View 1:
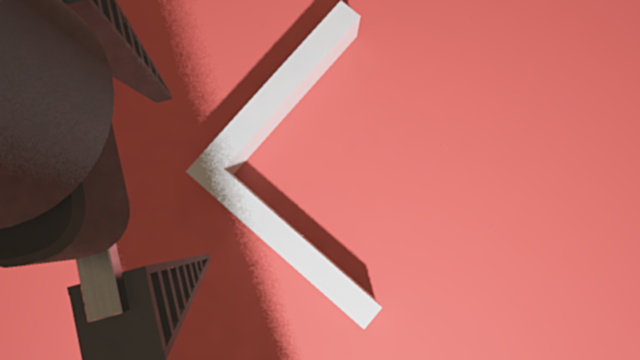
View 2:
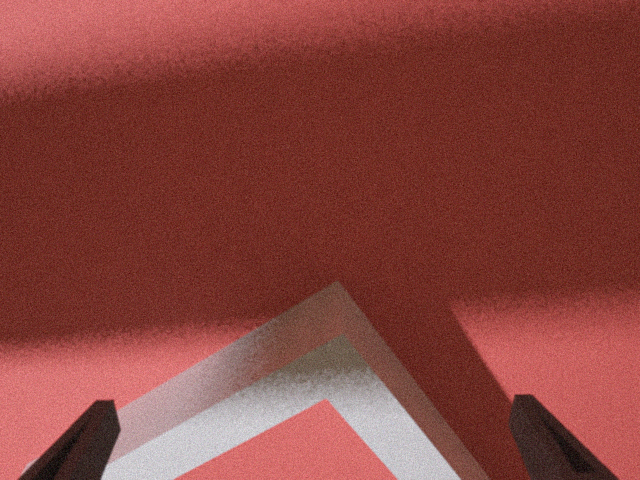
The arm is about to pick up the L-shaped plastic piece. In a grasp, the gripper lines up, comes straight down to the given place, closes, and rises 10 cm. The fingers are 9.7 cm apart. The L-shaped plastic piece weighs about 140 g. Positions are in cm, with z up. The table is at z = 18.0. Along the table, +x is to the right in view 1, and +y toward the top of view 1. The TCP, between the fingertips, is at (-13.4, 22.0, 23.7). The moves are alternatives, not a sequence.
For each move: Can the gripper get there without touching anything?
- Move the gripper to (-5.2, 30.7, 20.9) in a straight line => Yes
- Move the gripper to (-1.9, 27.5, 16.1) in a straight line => No
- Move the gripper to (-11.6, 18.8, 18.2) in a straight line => No
